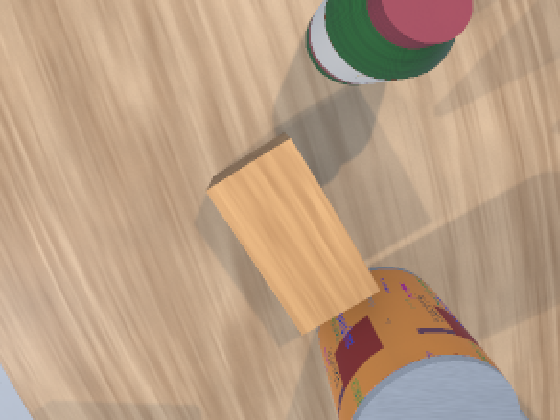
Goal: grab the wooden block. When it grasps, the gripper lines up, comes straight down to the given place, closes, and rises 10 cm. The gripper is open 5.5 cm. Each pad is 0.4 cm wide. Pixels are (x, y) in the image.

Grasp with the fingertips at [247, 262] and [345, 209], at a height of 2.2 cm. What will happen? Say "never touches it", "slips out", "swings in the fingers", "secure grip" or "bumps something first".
secure grip
